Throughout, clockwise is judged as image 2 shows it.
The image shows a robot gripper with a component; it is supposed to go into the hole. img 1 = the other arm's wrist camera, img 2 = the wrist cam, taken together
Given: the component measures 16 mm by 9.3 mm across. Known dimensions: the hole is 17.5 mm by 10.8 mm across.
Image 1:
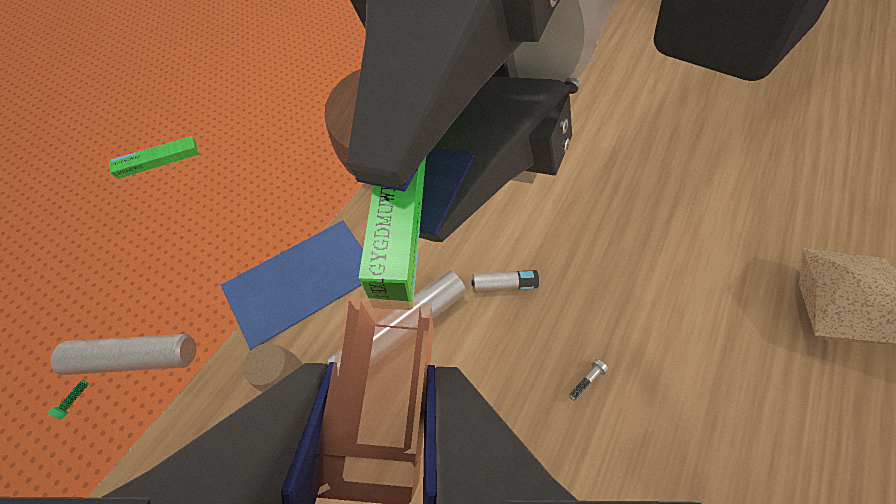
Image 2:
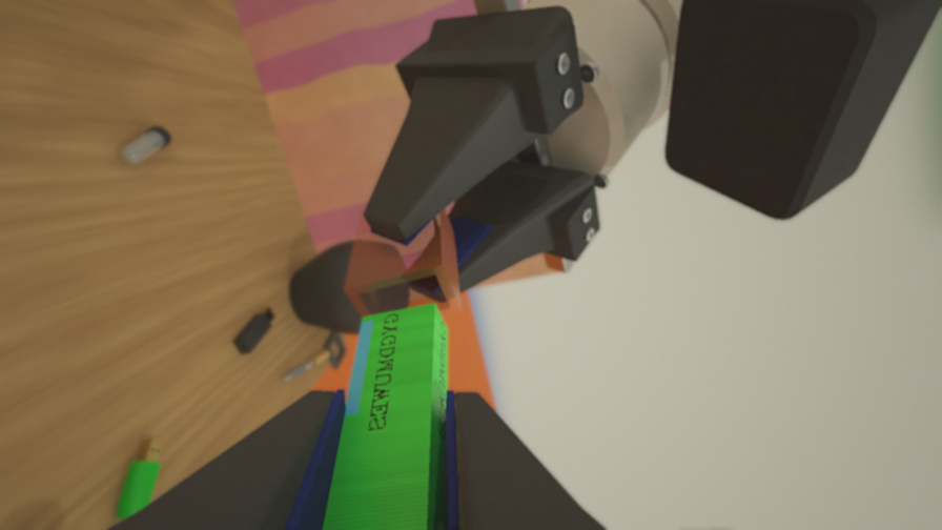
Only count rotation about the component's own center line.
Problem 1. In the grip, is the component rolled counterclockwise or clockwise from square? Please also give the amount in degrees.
counterclockwise, 19°
